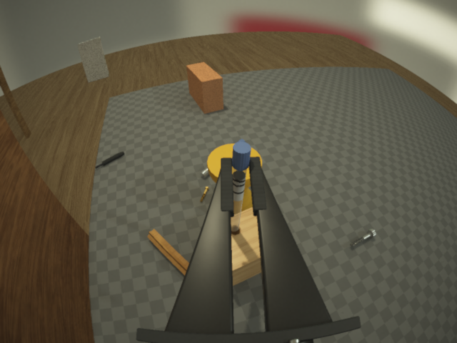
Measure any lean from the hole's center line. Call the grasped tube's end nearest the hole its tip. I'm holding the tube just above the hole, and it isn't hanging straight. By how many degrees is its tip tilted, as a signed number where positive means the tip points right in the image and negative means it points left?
-3°

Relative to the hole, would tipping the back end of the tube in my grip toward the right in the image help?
No

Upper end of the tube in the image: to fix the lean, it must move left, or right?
left
